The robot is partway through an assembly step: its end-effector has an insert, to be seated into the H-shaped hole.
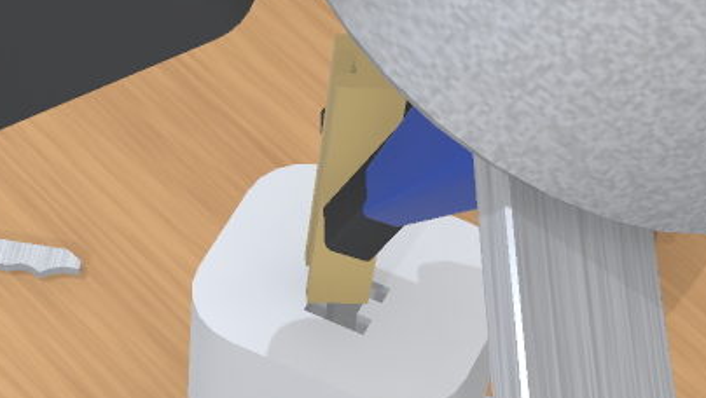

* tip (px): (336, 278)
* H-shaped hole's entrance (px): (347, 299)
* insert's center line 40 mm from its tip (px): (364, 103)
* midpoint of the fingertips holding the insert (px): (344, 185)
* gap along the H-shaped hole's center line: 2.0 mm
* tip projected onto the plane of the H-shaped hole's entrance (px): (335, 286)
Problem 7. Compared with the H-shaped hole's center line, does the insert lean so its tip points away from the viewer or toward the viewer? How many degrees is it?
away, 2°
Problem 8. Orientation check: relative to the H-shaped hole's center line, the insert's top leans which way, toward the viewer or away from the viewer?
toward
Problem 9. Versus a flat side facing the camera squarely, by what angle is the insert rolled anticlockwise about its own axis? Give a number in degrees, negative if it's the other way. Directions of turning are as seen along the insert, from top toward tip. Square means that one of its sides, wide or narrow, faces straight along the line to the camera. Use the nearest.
9
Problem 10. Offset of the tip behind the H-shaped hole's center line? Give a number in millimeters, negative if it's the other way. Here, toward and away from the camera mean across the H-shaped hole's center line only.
2.1
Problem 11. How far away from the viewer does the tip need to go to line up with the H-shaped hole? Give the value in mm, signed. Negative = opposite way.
-2.1
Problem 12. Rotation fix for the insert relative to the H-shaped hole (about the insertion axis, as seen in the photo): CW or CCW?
CW
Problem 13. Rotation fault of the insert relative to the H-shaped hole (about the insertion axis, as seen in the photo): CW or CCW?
CCW
